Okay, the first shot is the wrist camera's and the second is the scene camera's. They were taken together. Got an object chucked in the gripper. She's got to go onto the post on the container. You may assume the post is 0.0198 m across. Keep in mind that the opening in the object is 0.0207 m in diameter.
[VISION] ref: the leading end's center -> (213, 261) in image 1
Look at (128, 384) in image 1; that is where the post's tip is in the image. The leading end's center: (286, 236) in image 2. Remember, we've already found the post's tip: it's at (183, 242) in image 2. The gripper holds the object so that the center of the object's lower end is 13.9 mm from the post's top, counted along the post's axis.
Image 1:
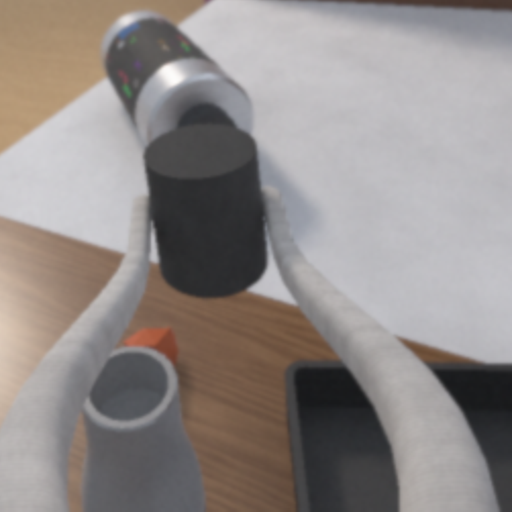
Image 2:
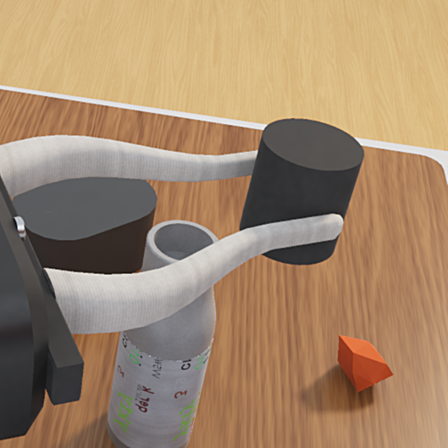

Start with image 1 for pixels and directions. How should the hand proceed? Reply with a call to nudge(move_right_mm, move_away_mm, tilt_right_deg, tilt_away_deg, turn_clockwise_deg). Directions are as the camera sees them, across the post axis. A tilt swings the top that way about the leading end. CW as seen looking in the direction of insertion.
nudge(-20.4, -15.8, 2, -2, 0)
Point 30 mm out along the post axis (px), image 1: (111, 257)
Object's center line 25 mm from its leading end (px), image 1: (200, 157)
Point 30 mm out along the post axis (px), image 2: (201, 148)
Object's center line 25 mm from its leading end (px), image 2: (310, 150)
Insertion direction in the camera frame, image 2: [-0.07, 0.81, 0.58]
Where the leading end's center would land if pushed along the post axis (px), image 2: (275, 278)
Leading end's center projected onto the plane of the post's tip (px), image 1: (217, 314)
